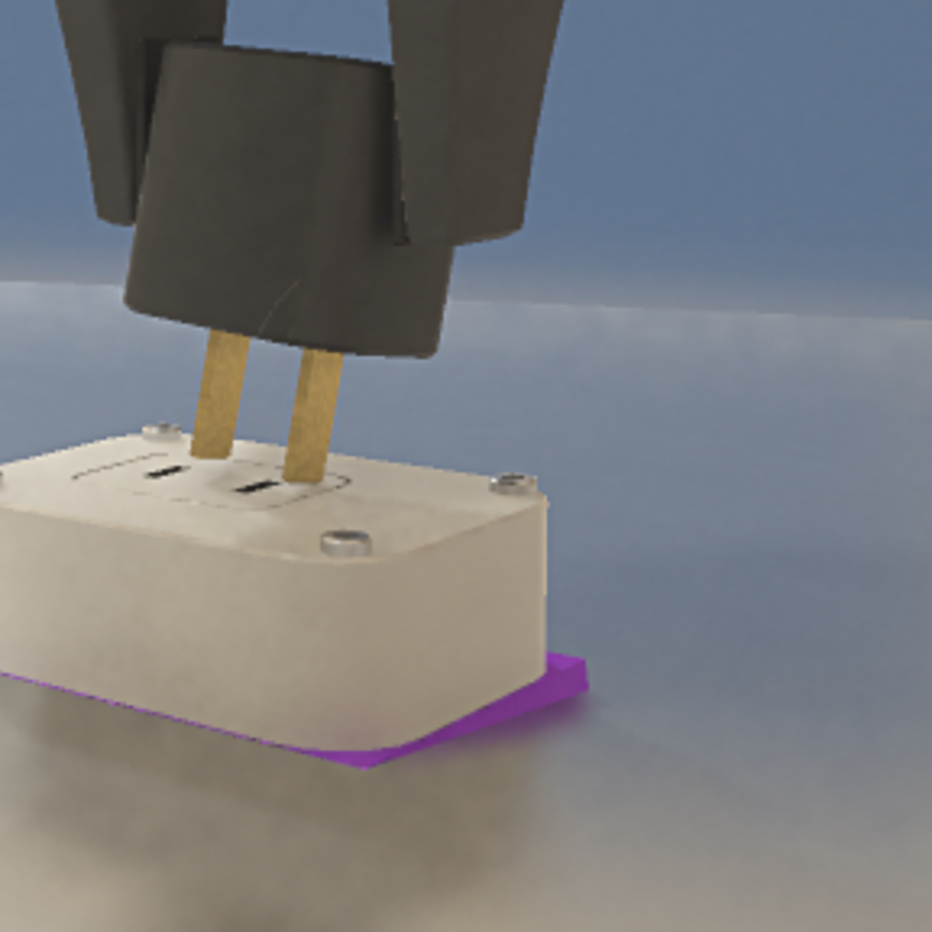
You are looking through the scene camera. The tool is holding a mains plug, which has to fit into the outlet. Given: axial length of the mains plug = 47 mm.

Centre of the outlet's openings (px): x=210, y=479
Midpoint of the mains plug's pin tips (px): x=255, y=470
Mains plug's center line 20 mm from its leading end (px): x=283, y=298
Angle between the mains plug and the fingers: 10.3°
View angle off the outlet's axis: 77.7°
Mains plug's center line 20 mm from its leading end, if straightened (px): x=255, y=297
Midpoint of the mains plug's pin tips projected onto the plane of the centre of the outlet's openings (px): x=255, y=480
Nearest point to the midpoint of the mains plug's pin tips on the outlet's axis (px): x=210, y=469
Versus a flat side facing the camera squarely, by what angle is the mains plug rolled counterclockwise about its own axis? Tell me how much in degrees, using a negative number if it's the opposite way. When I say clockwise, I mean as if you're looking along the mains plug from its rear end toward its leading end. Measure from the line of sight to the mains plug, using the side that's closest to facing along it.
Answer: -32.7
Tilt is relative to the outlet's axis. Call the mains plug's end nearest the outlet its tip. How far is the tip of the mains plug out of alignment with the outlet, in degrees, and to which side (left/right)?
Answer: 9.2 degrees, left
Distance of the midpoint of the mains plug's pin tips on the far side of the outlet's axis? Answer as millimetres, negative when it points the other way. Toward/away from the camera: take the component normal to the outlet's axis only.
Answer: -0.2
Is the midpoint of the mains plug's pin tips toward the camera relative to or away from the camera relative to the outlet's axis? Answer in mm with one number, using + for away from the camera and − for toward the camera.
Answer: -0.2
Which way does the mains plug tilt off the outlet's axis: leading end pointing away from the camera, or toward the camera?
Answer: Toward
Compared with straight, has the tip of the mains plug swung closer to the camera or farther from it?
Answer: closer
